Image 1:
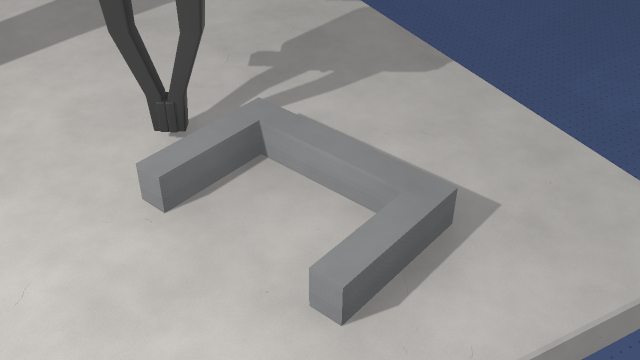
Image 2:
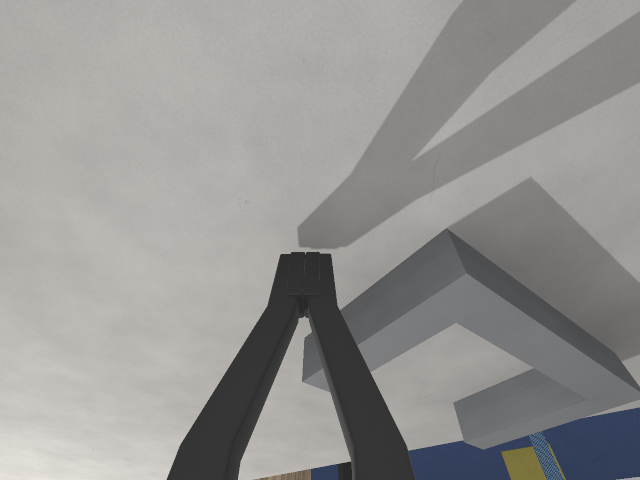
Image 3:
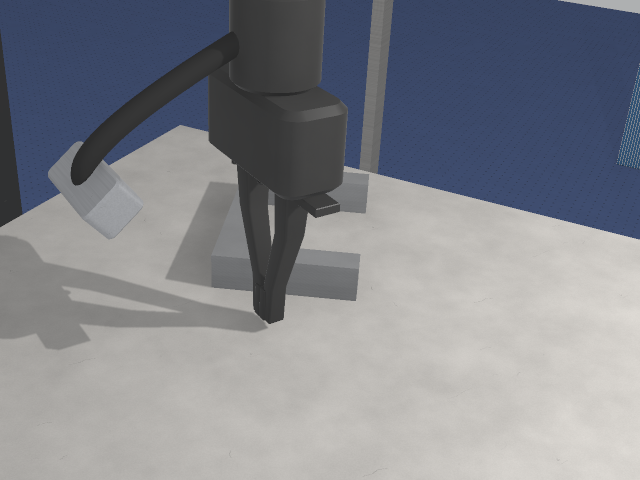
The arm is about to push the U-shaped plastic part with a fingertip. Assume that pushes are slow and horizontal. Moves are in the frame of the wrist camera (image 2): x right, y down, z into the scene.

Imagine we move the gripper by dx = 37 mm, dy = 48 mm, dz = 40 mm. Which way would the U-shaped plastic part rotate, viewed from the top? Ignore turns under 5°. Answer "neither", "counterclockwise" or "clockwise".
counterclockwise

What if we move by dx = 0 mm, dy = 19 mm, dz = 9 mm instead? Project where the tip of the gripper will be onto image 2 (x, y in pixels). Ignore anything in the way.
[306, 302]

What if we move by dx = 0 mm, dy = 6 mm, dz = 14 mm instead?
[307, 273]

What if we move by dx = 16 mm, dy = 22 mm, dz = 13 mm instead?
[340, 307]
